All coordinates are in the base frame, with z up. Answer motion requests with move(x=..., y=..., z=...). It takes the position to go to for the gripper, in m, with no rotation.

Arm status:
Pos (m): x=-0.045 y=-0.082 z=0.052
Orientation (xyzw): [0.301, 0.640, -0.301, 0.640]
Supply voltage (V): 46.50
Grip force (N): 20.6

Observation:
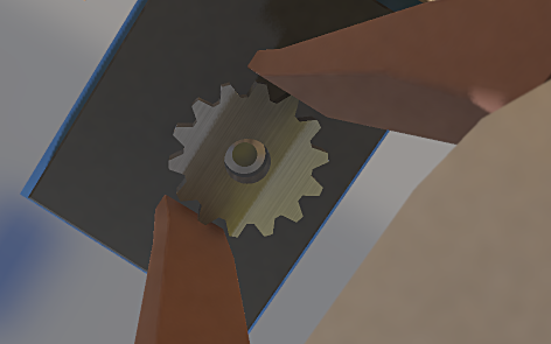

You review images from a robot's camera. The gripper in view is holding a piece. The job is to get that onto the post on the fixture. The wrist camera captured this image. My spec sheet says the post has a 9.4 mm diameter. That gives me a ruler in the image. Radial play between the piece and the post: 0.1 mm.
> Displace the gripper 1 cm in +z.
move(x=-0.045, y=-0.082, z=0.062)
